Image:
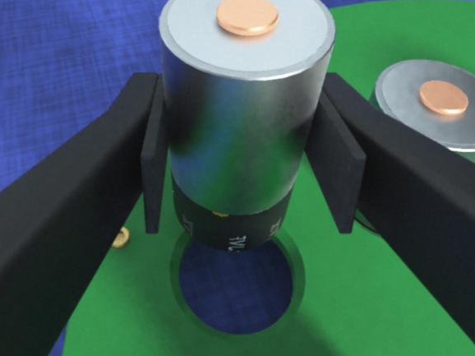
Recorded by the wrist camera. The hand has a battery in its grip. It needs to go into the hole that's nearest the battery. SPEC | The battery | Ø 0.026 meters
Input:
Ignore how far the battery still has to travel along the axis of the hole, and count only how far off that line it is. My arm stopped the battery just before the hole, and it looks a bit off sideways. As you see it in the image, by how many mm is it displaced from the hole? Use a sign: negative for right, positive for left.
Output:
+3.6 mm

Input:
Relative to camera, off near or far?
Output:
Far

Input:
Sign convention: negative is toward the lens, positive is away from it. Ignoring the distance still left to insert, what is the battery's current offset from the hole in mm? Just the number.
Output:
12.1

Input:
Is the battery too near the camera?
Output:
No
